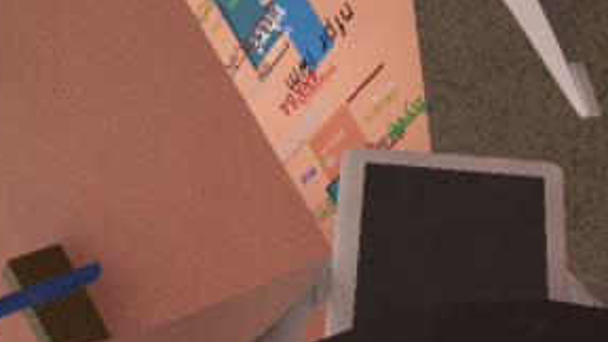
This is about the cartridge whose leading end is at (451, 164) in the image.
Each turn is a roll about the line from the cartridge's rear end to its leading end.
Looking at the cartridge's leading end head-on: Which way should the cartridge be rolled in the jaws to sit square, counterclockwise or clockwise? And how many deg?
clockwise, 5°
